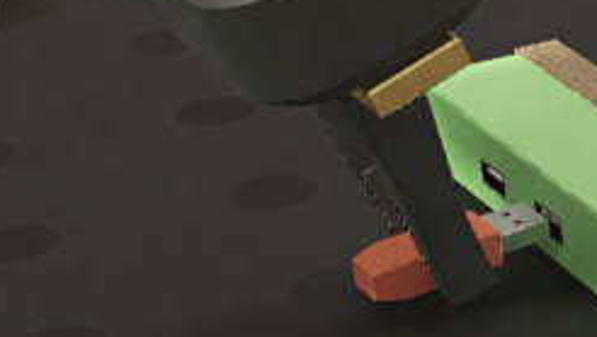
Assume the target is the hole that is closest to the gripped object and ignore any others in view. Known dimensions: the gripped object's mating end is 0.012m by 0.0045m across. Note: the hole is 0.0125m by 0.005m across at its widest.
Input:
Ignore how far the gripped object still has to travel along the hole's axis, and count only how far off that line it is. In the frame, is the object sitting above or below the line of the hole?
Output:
Above
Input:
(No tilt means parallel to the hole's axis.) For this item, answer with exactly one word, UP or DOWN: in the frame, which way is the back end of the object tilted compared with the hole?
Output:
DOWN
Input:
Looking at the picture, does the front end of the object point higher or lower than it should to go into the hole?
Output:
higher
